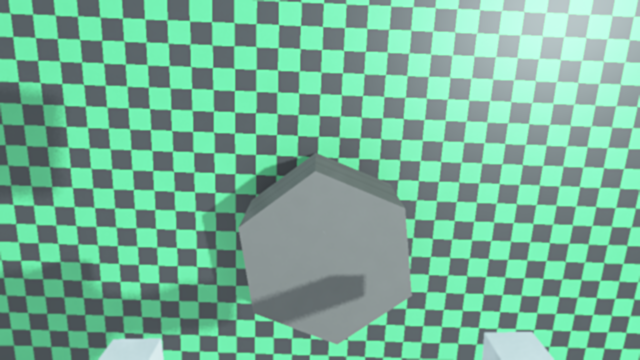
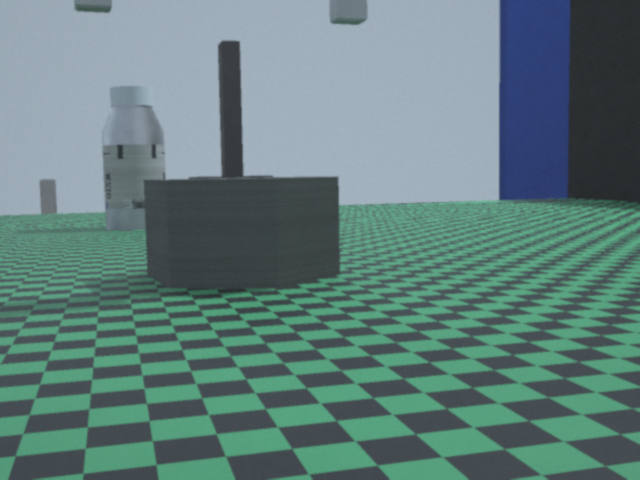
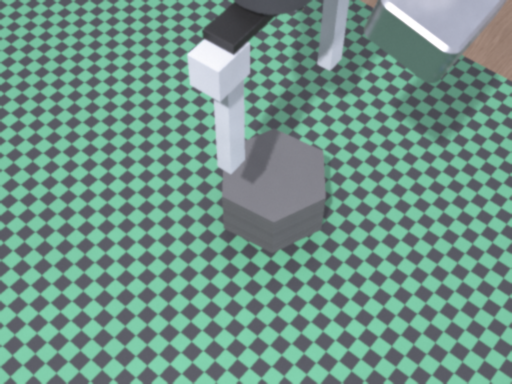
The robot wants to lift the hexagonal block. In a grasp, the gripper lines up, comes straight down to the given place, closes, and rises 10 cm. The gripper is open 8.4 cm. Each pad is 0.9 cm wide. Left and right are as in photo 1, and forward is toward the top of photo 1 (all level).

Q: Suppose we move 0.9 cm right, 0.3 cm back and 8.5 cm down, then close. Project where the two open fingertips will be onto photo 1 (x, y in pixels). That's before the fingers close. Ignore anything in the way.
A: [247, 239] and [434, 236]

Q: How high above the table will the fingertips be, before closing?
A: 1.2 cm

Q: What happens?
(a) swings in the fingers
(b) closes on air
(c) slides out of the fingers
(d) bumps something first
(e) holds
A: e
